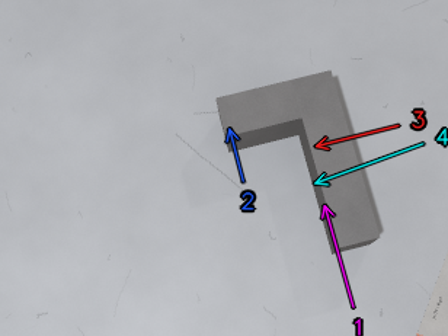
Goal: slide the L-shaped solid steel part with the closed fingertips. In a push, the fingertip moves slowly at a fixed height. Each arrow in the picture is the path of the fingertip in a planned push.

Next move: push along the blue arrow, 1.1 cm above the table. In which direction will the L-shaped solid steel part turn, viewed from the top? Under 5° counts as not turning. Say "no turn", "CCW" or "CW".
CW
